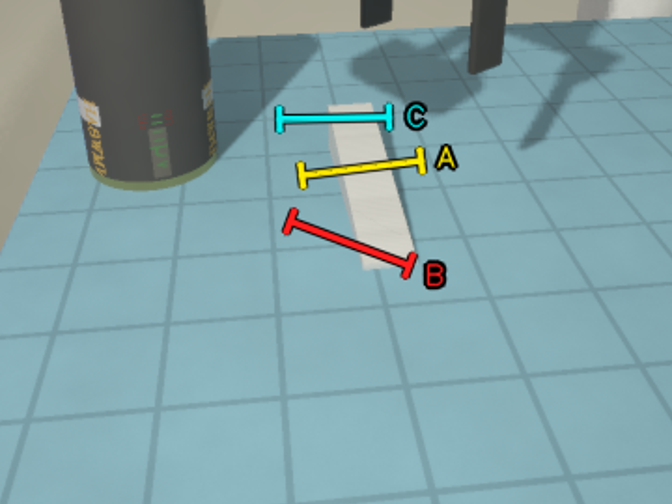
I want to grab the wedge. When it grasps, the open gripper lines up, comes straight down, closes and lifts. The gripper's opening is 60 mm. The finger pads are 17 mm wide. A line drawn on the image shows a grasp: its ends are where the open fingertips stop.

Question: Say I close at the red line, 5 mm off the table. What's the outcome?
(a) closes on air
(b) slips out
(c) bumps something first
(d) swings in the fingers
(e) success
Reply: b
